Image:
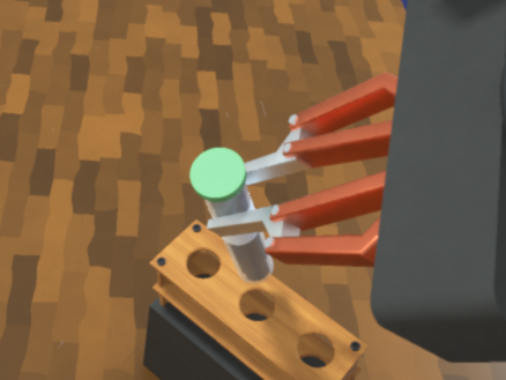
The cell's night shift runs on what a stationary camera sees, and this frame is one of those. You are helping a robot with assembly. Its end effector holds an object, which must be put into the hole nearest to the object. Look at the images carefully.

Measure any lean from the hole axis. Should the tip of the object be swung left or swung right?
It should be swung left.
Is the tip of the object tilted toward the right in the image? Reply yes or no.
yes
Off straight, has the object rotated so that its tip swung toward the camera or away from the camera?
Away from the camera
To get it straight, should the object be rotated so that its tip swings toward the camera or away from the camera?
Toward the camera
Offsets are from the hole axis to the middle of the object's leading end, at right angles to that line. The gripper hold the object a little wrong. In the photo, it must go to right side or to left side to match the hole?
Right side
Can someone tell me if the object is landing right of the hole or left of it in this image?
It's landing left of it.
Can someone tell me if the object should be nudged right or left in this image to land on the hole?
It should be nudged right.
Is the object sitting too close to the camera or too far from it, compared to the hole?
Too far
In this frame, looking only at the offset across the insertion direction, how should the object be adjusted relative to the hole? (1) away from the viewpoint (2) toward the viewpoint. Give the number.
2
